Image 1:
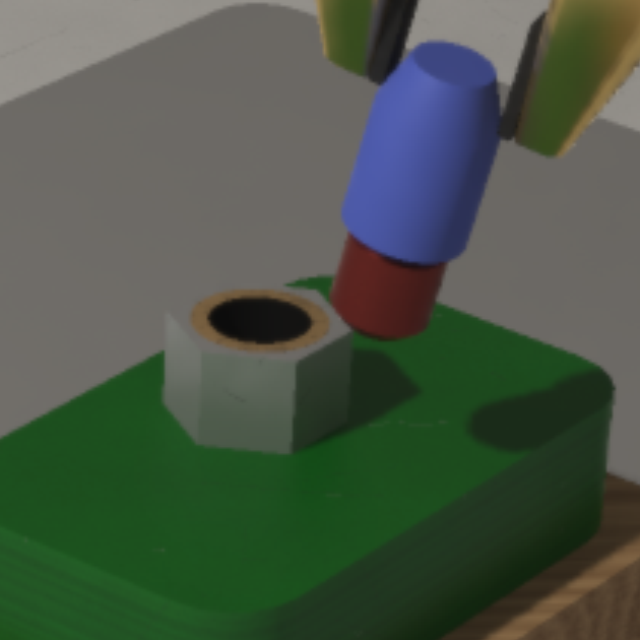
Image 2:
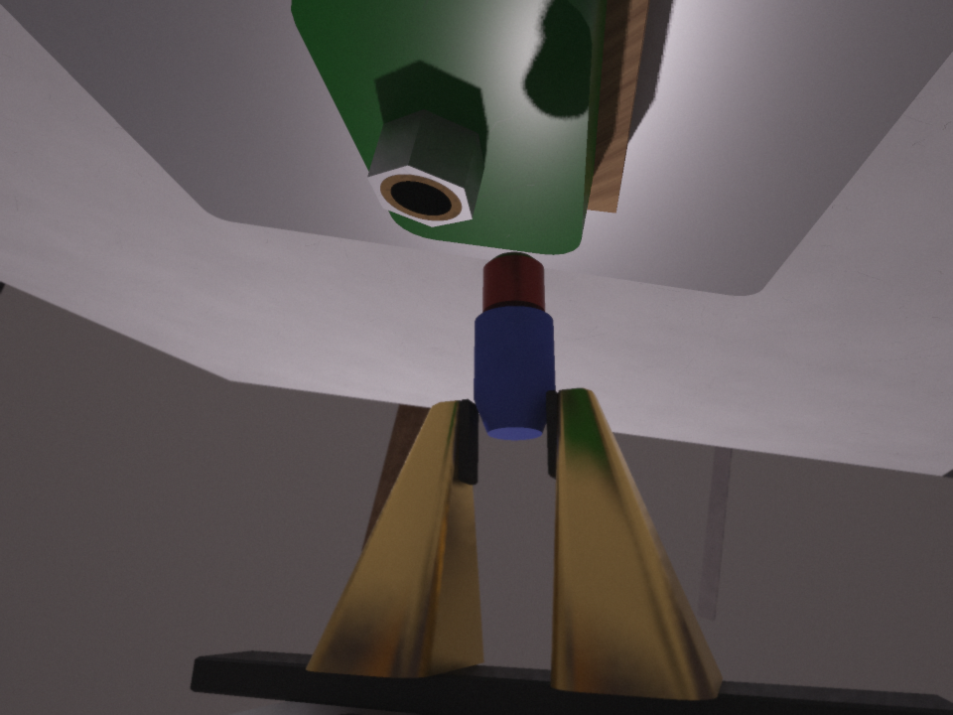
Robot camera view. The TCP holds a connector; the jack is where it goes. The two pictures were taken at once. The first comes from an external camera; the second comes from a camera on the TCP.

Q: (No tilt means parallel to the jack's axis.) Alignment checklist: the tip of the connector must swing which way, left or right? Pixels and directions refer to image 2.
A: right

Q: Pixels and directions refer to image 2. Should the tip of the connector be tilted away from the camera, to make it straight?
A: No

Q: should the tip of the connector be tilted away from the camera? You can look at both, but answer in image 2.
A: no

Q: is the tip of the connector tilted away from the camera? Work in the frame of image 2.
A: yes

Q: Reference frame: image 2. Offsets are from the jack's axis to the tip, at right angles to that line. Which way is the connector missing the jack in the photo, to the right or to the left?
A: It's missing it to the right.

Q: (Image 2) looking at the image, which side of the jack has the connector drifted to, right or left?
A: right
